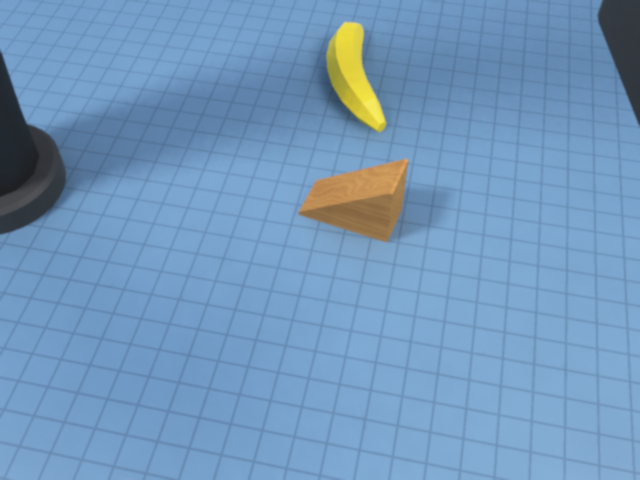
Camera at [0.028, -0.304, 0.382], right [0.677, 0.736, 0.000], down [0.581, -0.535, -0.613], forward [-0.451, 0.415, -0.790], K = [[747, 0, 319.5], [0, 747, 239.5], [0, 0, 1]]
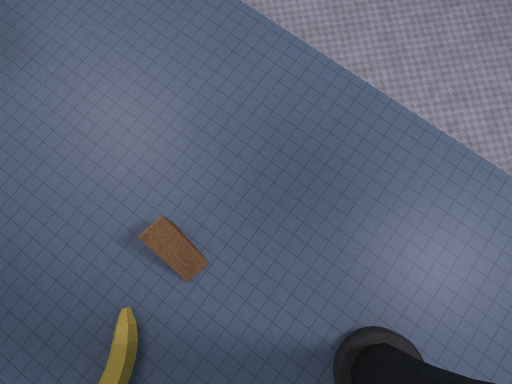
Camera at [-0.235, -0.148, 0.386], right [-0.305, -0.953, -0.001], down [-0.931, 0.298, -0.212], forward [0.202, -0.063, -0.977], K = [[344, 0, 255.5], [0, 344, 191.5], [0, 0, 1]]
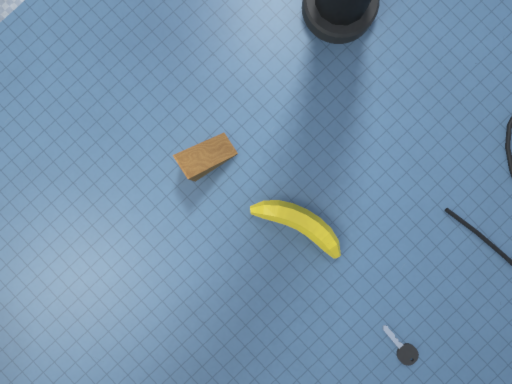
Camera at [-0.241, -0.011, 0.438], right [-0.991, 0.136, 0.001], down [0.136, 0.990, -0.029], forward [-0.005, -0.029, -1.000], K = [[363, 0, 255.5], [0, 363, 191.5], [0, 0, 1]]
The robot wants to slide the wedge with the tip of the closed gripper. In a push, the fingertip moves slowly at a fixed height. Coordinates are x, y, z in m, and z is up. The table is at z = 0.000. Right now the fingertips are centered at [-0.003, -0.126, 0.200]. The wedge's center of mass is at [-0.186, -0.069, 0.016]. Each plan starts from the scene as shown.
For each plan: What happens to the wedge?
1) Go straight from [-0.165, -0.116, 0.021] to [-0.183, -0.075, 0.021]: It slides along with almost no turn.
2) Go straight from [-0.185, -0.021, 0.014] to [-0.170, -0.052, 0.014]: It slides, and turns clockwise by about 40° (seen from above).
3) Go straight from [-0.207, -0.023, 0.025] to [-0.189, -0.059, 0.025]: It slides along with almost no turn.
